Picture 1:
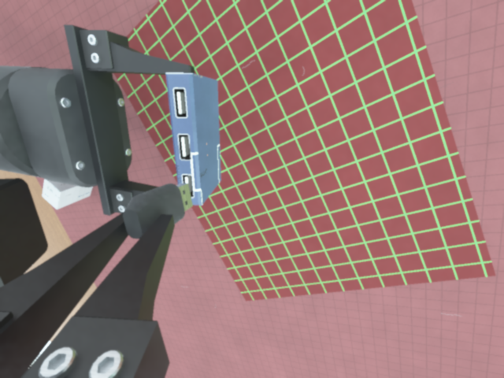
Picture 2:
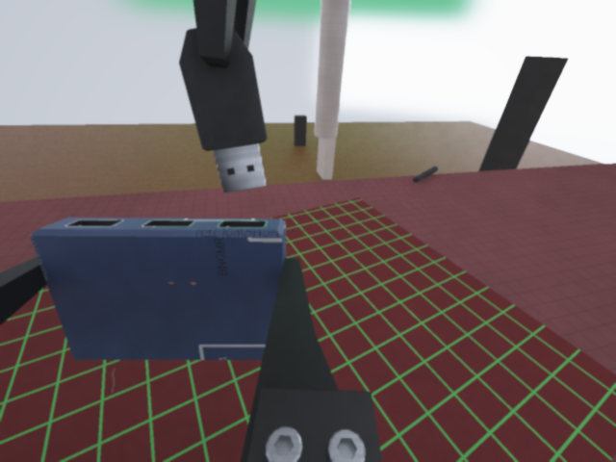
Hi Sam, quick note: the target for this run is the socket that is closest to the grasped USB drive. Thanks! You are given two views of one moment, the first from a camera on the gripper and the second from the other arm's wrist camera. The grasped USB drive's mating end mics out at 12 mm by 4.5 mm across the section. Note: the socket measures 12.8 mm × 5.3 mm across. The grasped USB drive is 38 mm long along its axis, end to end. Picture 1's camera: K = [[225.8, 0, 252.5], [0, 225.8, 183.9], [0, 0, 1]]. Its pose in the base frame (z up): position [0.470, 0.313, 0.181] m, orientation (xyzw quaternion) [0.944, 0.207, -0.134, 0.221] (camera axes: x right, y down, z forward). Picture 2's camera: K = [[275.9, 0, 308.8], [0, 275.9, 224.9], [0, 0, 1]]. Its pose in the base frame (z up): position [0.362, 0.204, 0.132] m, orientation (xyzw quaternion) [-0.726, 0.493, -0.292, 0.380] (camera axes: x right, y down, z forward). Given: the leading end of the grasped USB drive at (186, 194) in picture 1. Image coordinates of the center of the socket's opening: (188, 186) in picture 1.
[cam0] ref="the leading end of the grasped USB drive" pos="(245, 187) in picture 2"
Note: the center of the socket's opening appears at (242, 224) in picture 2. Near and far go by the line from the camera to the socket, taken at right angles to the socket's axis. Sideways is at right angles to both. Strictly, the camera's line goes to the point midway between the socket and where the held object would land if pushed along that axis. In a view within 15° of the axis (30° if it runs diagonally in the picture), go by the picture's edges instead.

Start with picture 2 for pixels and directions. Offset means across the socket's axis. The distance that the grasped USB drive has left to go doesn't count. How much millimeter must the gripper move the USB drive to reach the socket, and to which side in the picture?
1.4 mm to the left

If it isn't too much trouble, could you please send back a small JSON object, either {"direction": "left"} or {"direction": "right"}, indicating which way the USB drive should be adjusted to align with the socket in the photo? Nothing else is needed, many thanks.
{"direction": "left"}
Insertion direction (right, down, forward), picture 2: [-0.01, 0.94, 0.34]

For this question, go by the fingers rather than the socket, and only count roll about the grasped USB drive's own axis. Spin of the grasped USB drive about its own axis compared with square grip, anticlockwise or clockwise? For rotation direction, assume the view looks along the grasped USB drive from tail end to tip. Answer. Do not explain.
Anticlockwise
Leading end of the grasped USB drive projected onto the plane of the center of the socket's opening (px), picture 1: (193, 187)
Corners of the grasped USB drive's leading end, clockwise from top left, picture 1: (180, 183), (188, 182), (193, 205), (185, 206)
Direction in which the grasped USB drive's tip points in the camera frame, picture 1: [0.20, -0.22, 0.95]

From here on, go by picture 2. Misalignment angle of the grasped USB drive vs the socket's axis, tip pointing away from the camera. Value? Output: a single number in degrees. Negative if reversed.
3

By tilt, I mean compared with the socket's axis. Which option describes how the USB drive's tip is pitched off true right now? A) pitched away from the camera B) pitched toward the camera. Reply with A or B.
A
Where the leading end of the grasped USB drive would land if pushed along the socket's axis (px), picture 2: (247, 220)
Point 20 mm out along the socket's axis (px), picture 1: (171, 201)
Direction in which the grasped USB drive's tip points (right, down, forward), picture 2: [0.12, 0.90, 0.42]
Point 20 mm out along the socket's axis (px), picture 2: (237, 152)
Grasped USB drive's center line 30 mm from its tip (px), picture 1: (147, 216)

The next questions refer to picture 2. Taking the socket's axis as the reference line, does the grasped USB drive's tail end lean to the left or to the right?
Left
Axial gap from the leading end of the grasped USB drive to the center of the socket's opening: 9.9 mm

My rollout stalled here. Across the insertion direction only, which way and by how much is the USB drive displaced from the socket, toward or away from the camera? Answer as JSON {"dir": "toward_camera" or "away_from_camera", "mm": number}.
{"dir": "away_from_camera", "mm": 3.0}

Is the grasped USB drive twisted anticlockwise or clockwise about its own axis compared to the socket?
Anticlockwise

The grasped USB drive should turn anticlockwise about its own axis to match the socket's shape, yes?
No

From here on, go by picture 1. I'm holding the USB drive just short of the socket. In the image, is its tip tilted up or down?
Down

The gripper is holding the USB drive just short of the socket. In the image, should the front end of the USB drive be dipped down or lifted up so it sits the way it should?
up
